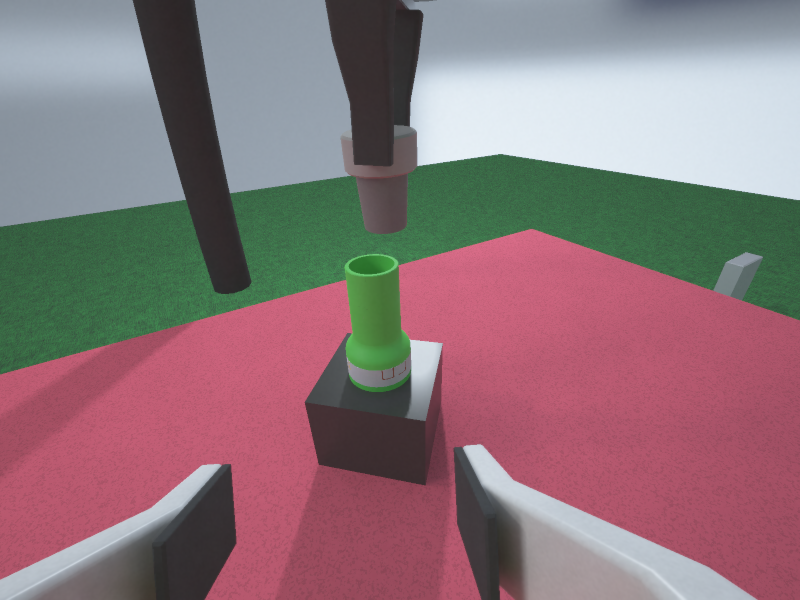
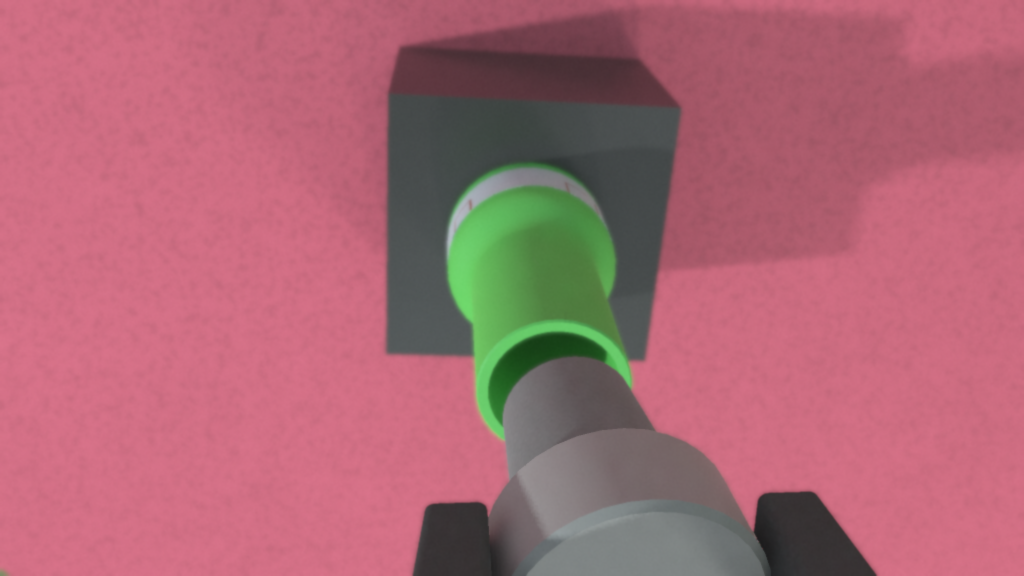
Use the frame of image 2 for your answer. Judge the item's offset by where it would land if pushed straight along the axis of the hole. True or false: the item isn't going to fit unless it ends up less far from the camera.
False
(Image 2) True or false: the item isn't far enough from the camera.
True
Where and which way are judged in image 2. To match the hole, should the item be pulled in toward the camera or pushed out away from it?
Pushed out
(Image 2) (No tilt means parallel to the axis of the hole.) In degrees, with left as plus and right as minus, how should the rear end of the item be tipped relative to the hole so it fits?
+4°
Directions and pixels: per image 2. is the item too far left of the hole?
no
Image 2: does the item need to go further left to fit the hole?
yes
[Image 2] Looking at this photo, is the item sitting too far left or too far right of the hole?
It's sitting too far right.
